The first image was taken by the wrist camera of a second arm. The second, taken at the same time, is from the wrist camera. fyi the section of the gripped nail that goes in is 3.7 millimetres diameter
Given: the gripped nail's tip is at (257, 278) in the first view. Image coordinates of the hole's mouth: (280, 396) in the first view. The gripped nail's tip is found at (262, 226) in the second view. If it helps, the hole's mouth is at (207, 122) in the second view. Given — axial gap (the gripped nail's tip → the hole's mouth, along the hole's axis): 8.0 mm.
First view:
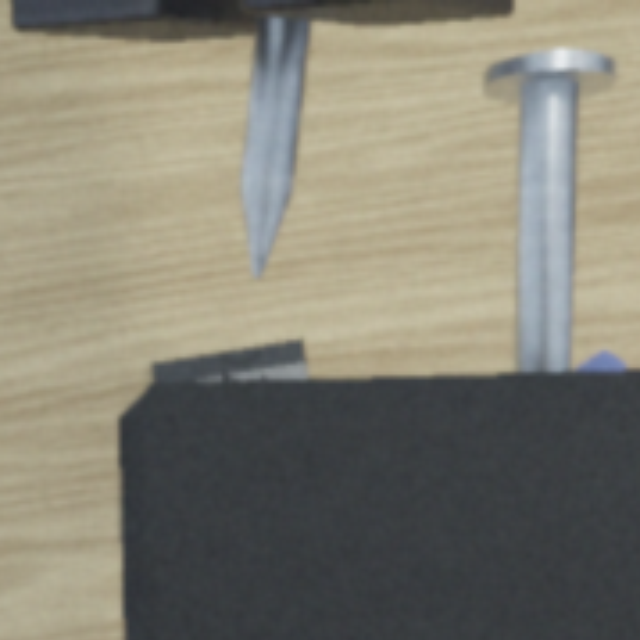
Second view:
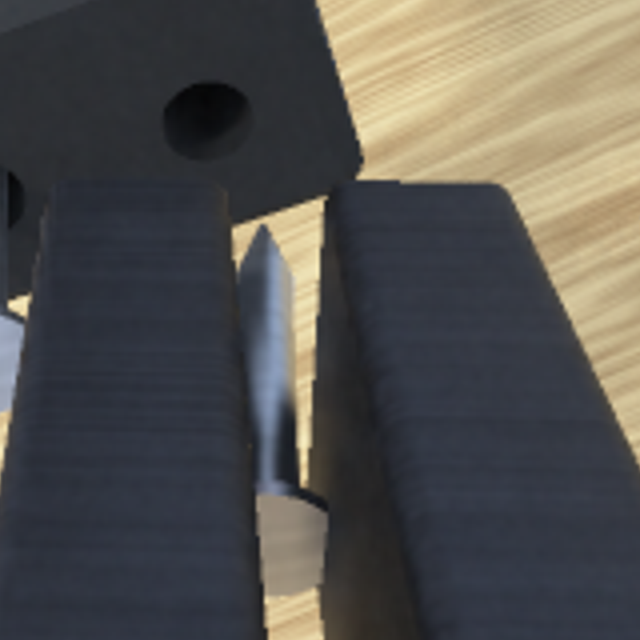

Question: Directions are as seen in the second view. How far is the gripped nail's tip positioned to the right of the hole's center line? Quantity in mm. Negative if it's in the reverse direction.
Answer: 2.3

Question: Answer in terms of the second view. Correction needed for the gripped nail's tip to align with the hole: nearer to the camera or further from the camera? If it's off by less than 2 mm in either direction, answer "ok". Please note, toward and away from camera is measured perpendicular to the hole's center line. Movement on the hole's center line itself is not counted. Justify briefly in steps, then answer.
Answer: The second view: tip at (262, 226), hole at (207, 122)
The first view: tip at (257, 278), hole at (280, 396)
Let g be the gap along the axis, d the offset away from the second view's camera, and s the offset to the right in the second view
s ≈ 2.3 mm
In the second view it looks 7.4 mm out along the axis: 0.51 g + 0.86 d - 0.02 s = 7.4
In the first view it looks 7.6 mm out along the axis: 1.0 g - 0.08 d - 0.02 s = 7.6
Solving: g = 8.0 mm, d = 3.9 mm
Answer: nearer

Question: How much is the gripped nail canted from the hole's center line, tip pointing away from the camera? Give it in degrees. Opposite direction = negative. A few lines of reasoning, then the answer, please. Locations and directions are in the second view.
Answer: Tip at (262, 226)
20 mm back along its center line: (266, 436)
If it were straight, that would be at (302, 419)
The difference has a component of 12.5 px further from the camera
At about 13.32 px/mm, that's 12.5 / 13.32 = 0.9 mm
Its back end leans asin(0.9 / 20) = 3° that way, so its tip points nearer to the camera
Answer: -3

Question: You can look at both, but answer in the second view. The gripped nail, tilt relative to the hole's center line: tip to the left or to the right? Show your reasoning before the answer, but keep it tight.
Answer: Tip at (262, 226)
20 mm back along its center line: (266, 436)
If it were straight, that would be at (302, 419)
The difference has a component of 39.4 px to the left
At about 17.65 px/mm, that's 39.4 / 17.65 = 2.2 mm
Its back end leans asin(2.2 / 20) = 6° that way, so its tip points to the right
Answer: right
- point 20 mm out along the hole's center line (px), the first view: (277, 65)
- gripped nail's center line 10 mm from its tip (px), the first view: (273, 119)
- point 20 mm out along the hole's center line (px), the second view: (237, 291)
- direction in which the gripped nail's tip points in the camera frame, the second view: [0.11, -0.65, 0.76]
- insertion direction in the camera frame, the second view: [0.02, -0.59, 0.81]
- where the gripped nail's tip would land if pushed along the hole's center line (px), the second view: (249, 162)
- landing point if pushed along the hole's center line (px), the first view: (258, 402)
